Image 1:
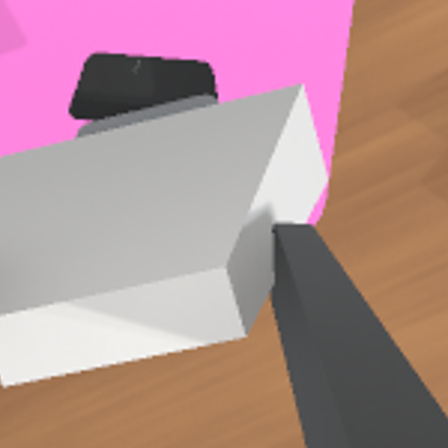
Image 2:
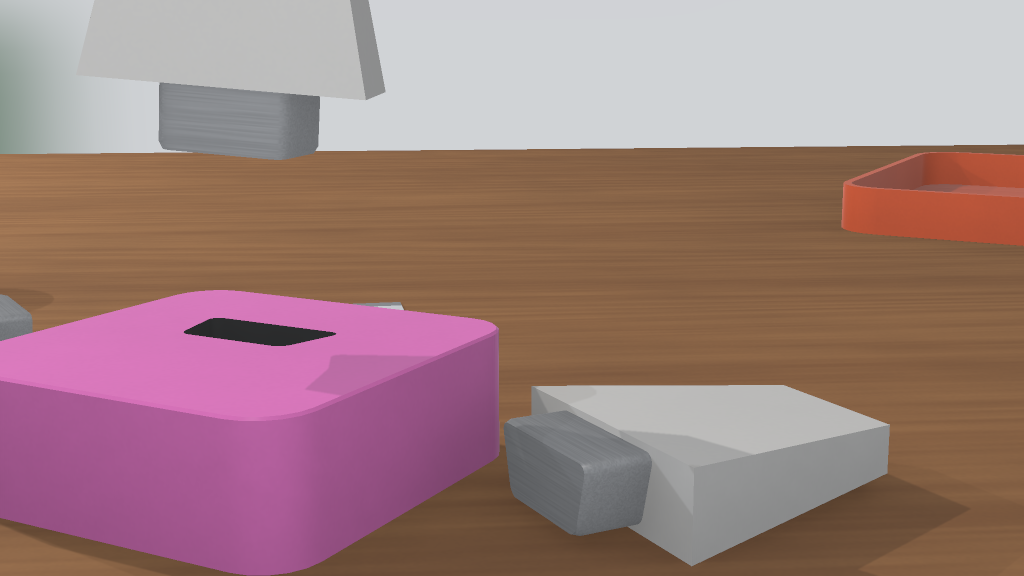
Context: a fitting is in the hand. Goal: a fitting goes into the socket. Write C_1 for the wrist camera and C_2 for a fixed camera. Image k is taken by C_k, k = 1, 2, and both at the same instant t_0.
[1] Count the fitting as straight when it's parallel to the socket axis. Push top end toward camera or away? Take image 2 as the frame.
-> away

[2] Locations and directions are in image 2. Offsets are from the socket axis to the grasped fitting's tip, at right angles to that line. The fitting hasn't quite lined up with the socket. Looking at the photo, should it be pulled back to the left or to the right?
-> It should be pulled back to the right.

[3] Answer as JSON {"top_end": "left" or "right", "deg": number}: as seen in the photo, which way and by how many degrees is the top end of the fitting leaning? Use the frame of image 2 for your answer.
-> {"top_end": "right", "deg": 4}
